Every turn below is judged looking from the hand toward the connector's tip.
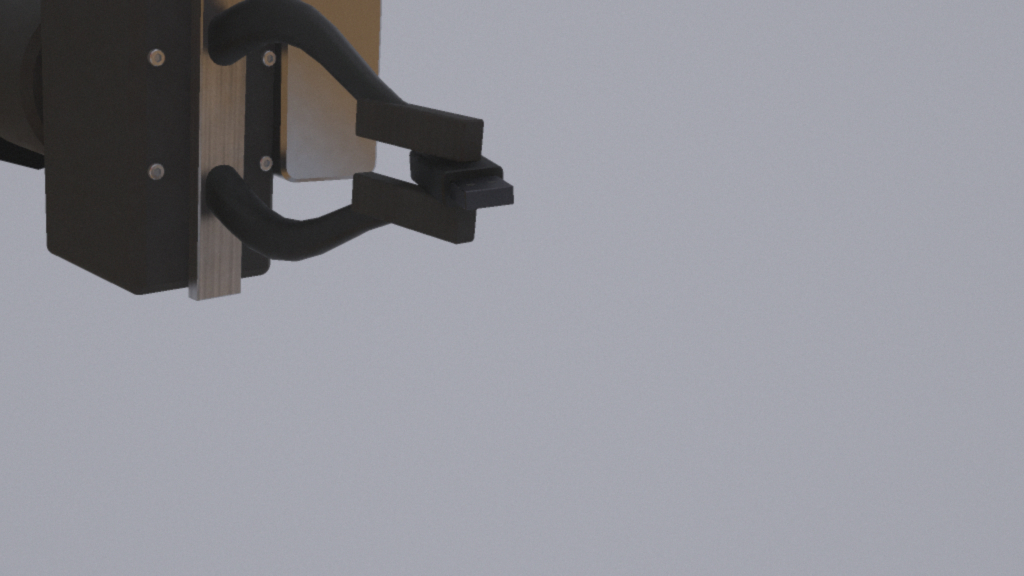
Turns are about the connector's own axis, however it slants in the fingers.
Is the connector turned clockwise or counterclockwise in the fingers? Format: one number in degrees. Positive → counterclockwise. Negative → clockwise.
-8
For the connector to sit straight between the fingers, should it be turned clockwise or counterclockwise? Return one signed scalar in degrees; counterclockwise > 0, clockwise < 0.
8
